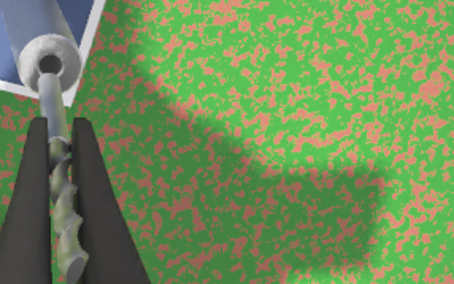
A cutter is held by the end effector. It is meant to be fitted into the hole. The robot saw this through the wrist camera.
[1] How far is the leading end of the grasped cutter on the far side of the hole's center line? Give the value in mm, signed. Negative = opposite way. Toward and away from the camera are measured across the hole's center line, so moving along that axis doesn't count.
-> 1
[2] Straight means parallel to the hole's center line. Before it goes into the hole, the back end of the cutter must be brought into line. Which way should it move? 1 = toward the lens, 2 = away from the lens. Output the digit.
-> 2
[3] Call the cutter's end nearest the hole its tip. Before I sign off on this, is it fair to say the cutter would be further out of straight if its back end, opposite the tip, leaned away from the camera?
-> No
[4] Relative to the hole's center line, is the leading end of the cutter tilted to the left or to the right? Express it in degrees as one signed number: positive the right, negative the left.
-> 4
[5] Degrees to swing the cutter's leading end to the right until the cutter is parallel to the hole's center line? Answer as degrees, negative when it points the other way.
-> -4
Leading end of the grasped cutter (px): (48, 82)
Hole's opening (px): (50, 66)
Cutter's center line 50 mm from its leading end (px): (70, 240)
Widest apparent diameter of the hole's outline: 23 px
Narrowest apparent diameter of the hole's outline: 22 px
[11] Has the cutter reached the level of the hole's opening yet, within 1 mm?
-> No
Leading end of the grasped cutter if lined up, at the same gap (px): (54, 76)
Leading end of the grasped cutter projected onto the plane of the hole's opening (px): (44, 72)
